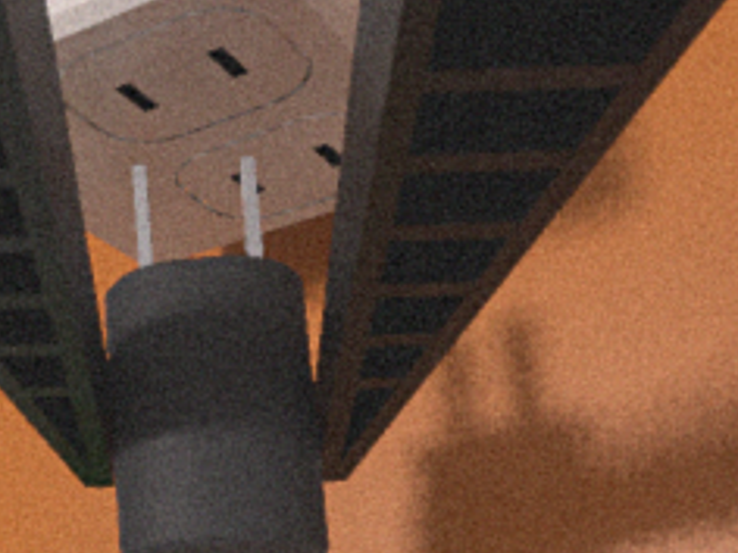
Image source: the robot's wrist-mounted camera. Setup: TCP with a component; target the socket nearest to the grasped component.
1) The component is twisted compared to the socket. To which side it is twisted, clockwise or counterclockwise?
Clockwise

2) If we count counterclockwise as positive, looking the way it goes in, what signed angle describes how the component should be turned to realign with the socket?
29.1°
